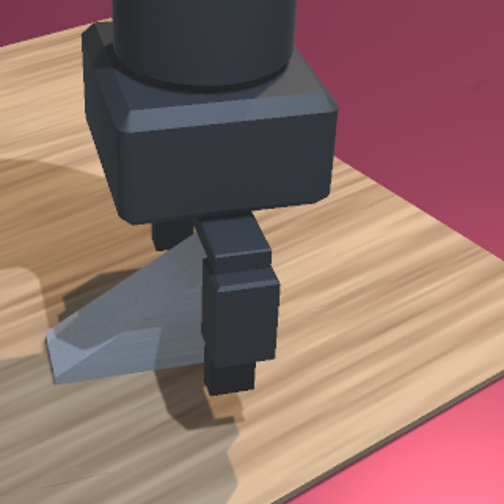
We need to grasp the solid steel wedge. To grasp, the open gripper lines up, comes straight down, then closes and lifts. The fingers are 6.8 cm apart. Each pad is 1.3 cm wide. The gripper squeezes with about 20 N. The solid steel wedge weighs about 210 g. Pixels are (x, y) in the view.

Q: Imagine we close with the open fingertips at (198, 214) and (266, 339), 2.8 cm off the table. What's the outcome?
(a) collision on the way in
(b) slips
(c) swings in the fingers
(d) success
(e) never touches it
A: d
